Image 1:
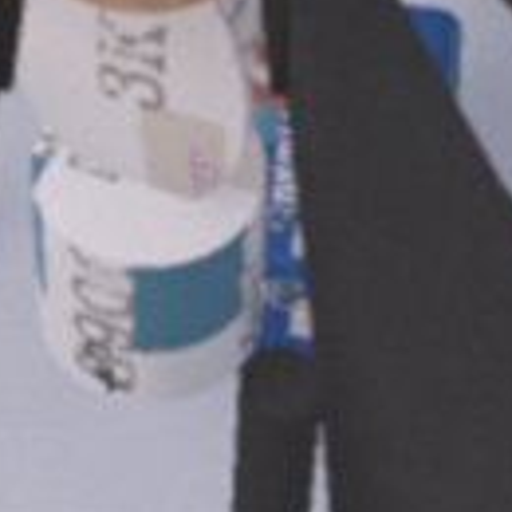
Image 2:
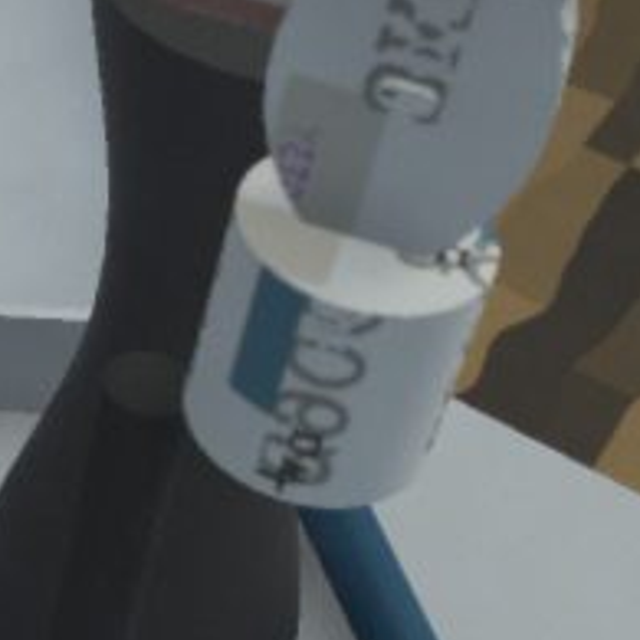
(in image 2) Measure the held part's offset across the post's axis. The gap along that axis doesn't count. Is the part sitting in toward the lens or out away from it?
in

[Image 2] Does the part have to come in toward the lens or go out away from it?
out

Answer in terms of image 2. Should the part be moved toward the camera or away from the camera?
away from the camera

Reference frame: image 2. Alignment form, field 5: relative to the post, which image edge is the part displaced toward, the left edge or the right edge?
Right edge

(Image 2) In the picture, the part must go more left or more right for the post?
More left

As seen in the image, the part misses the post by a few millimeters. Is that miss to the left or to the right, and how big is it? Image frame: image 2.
To the right, 12.5 mm
